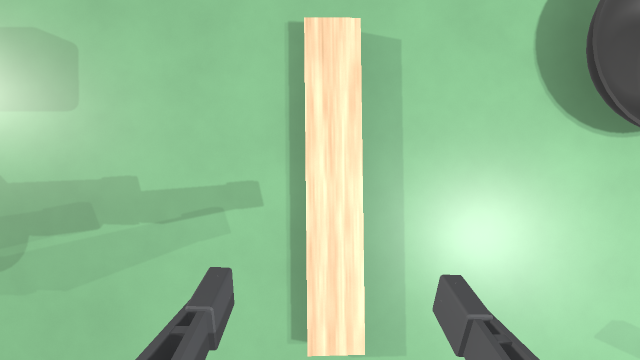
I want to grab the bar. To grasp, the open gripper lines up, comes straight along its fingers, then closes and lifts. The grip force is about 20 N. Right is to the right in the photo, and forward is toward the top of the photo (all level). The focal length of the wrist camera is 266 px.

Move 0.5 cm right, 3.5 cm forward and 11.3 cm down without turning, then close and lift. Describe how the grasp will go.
It's held firmly, and lifts cleanly.
